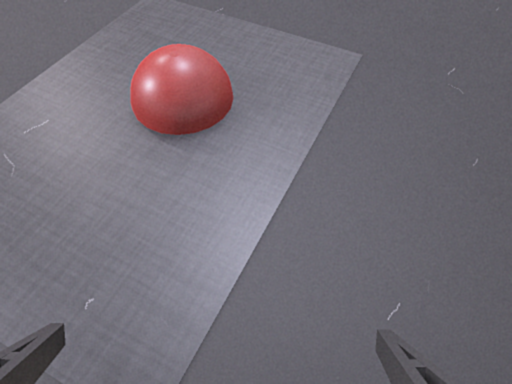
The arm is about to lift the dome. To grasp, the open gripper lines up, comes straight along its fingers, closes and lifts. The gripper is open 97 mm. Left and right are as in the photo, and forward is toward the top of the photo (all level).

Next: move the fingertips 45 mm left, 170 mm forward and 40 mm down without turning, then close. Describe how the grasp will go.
It's held firmly, and lifts cleanly.

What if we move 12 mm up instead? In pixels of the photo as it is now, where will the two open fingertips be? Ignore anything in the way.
(46, 323) and (388, 329)

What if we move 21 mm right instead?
(133, 334) and (443, 340)

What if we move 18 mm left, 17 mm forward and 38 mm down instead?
(71, 316) and (300, 320)

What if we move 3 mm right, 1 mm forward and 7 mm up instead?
(65, 324) and (390, 330)

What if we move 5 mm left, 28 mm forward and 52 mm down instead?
(116, 301) and (322, 305)
